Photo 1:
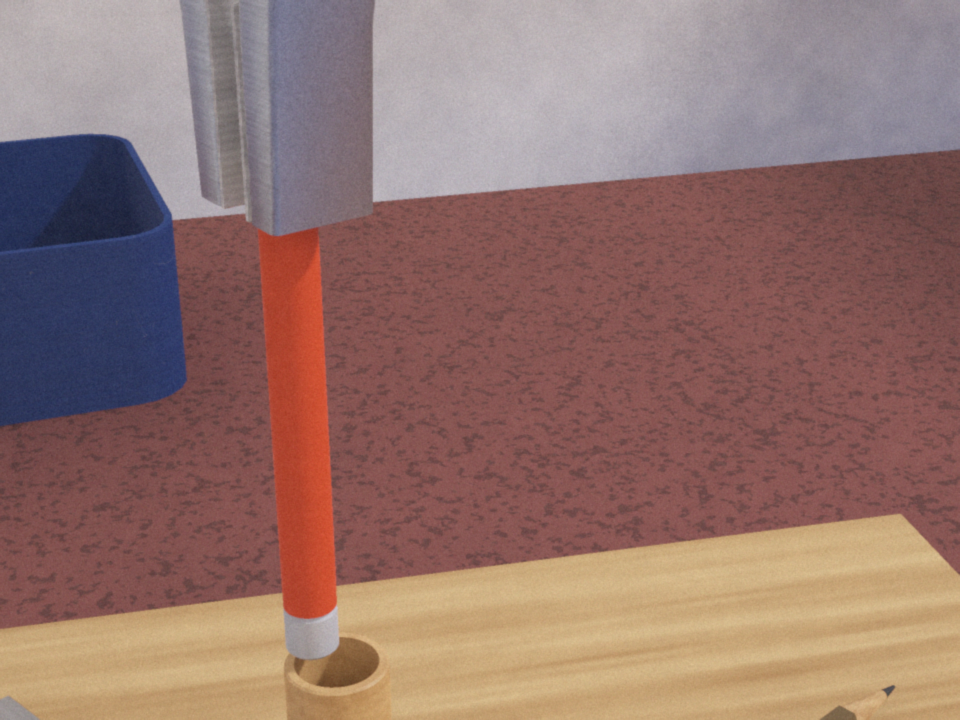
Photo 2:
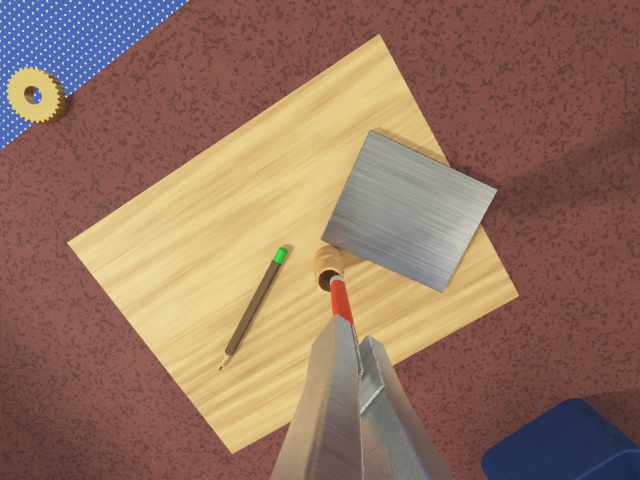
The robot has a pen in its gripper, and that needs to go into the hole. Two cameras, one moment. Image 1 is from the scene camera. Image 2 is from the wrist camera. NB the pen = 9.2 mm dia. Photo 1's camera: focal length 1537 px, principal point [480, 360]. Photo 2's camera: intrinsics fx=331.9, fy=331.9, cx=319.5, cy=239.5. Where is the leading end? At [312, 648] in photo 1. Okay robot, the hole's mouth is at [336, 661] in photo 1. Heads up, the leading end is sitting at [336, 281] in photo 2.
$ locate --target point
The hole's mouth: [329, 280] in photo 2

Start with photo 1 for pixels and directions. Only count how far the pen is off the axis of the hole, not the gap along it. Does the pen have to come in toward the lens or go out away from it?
in

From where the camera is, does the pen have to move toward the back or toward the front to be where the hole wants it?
front

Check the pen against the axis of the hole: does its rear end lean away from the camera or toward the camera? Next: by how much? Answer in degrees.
0 degrees
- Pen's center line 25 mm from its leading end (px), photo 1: [305, 523]
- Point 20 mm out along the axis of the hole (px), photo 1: [331, 562]
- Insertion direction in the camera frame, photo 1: [0.00, 0.91, 0.41]
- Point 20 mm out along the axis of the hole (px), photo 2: [330, 291]
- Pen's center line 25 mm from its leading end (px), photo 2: [339, 295]
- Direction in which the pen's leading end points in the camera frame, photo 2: [0.00, -0.19, 0.98]
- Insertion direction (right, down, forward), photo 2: [0.00, -0.19, 0.98]
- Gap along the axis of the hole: 1.8 mm
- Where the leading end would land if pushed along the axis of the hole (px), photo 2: [336, 280]
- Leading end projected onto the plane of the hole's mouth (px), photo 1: [313, 656]
